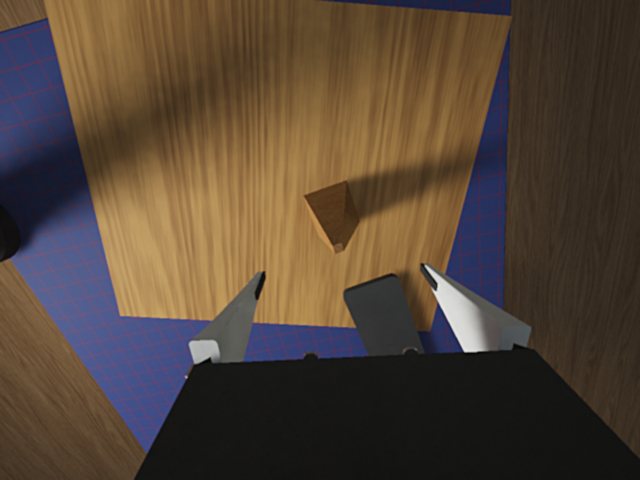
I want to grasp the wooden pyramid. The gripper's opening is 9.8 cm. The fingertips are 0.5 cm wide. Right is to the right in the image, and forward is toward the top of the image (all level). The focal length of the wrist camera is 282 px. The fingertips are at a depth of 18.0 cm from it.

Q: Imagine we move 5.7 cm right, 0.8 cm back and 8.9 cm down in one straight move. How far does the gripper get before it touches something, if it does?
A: About 7.7 cm

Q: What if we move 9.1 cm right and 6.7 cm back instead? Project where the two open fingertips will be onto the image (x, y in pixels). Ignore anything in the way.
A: (397, 354) and (533, 348)

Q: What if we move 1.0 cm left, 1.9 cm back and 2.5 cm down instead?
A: (260, 280) and (392, 274)

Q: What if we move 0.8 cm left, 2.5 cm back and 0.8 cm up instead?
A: (253, 314) and (405, 307)

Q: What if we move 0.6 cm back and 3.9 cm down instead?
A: (274, 256) and (401, 250)
